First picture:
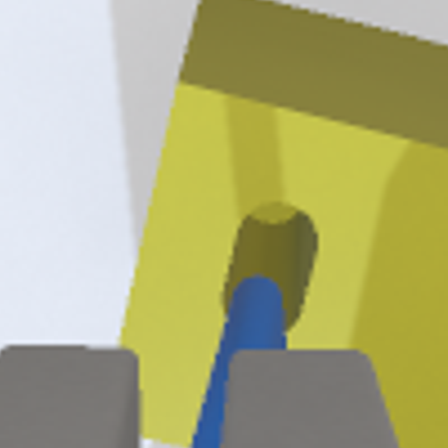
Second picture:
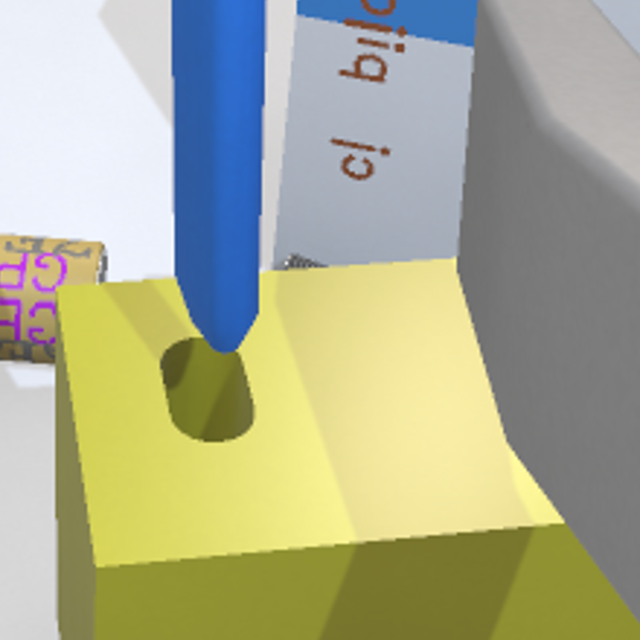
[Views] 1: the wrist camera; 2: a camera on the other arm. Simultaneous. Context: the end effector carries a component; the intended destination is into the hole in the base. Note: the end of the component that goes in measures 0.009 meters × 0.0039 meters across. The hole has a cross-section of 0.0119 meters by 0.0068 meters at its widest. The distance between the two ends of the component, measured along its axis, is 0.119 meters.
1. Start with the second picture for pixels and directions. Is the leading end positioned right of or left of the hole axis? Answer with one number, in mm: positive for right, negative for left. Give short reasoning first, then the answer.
Leading end at [215, 330], hole at [207, 388]
Gap along the axis ≈ 7.7 mm
Pushed straight in, it lands at [210, 401]
Its miss has a component of 4.3 px right
Scale that way ≈ 12.56 px/mm
Offset = 4.3 / 12.56 = 0.3 mm
Answer: 0.3

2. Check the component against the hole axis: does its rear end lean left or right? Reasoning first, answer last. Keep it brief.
Leading end at [215, 330]
20 mm back along its center line: [217, 118]
If it were straight, that would be at [230, 120]
The difference has a component of 13.4 px left
At about 14.29 px/mm, that's 13.4 / 14.29 = 0.9 mm
Its rear end leans asin(0.9 / 20) = 3° that way, so its leading end points right
Answer: left

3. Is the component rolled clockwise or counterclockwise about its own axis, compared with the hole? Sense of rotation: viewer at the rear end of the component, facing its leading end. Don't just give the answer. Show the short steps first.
Across its leading end, its midline runs from [201, 335] to [228, 325]
Matched to the hole, that would run from [200, 332] to [230, 328]
So it's rolled about 19° counterclockwise
Answer: counterclockwise

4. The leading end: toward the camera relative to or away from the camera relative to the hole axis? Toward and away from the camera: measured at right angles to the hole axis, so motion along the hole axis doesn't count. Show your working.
The second picture: leading end at [215, 330], hole at [207, 388]
The first picture: leading end at [263, 317], hole at [269, 271]
Let g be the gap along the axis, d the offset away from the second picture's camera, and s the offset to the right in the second picture
s ≈ 0.3 mm
In the second picture it looks 4.4 mm out along the axis: 0.71 g + 0.7 d = 4.4
In the first picture it looks 3.6 mm out along the axis: 0.29 g - 0.89 d + 0.35 s = 3.6
Solving: g = 7.6 mm, d = -1.4 mm
Answer: toward
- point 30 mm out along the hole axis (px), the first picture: [260, 396]
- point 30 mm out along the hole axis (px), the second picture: [228, 81]
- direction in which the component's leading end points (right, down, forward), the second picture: [0.00, 0.80, 0.61]
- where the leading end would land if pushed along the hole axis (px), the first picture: [266, 288]

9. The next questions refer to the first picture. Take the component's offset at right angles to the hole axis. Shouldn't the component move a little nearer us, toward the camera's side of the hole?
Yes

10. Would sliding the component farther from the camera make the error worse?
Yes
